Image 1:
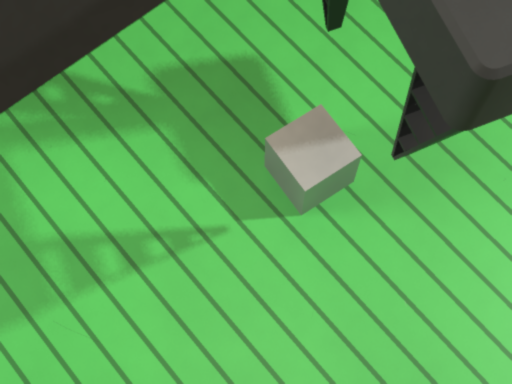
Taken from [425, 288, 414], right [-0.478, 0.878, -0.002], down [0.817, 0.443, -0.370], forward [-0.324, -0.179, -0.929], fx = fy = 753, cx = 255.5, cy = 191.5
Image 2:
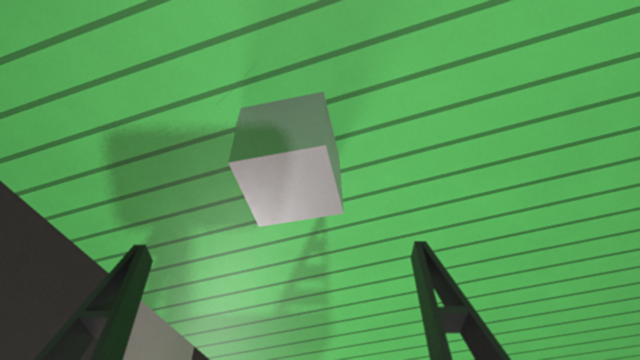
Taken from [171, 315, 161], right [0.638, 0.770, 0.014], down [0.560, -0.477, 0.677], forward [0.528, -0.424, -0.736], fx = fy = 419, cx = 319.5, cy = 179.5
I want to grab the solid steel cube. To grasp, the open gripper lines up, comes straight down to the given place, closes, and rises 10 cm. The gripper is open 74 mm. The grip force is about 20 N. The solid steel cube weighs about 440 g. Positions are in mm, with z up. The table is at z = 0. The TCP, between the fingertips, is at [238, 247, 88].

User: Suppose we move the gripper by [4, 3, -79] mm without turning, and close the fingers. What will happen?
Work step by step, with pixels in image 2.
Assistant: Open fingertips: [216, 103] and [391, 101]
Their height above the table: 9 mm
Way in: clear.
The fingers overlap it by 30 mm from their tips.
They meet a corner or a slope.
That's too steep for friction to hold.
Answer: It slips out as the fingers close.
